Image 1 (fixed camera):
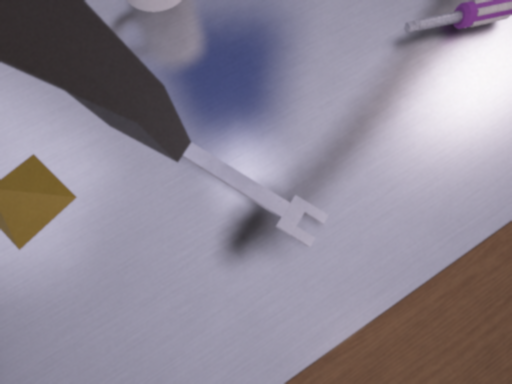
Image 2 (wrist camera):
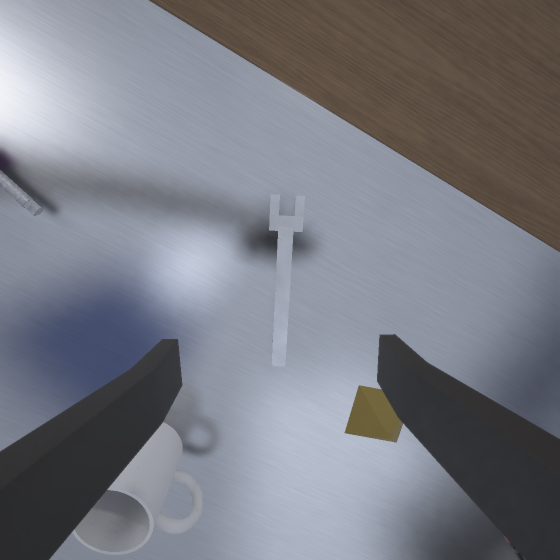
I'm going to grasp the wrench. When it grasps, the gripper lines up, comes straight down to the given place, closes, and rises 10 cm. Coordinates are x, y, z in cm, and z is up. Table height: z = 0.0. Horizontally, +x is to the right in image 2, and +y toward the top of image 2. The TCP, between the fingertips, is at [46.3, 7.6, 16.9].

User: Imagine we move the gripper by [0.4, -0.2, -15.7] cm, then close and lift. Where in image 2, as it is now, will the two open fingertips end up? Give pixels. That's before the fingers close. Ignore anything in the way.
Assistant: [236, 280] and [327, 278]

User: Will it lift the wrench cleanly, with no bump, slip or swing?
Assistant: No

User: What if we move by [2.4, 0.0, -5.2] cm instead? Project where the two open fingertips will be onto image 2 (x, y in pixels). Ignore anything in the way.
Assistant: [248, 318] and [390, 315]
